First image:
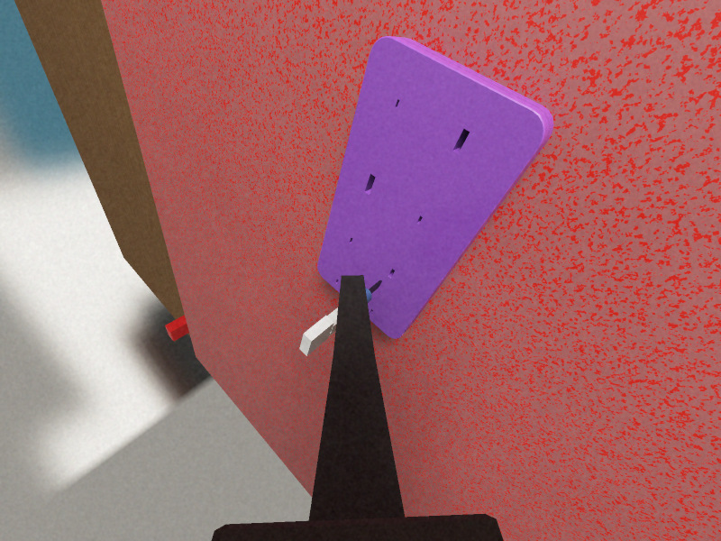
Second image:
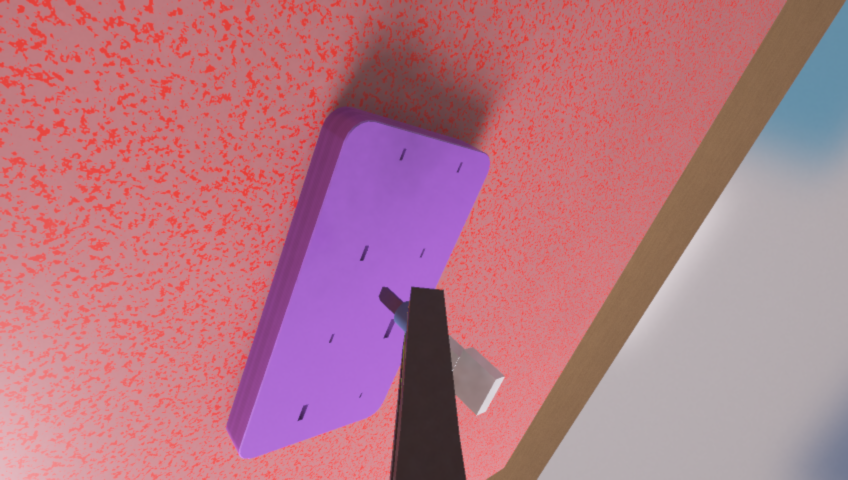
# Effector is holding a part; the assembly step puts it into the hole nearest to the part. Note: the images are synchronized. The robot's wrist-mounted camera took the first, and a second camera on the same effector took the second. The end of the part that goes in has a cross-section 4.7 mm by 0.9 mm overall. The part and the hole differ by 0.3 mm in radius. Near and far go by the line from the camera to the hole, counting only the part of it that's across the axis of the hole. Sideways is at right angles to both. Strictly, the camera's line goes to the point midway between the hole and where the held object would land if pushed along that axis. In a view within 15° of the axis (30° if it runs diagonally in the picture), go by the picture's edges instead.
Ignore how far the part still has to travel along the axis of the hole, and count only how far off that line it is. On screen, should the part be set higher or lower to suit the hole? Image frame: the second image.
higher
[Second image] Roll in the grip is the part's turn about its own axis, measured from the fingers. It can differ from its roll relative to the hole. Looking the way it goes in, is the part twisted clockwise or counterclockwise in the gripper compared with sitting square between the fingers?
It's twisted clockwise in the gripper.
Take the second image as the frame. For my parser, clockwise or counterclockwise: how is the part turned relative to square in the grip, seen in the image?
clockwise
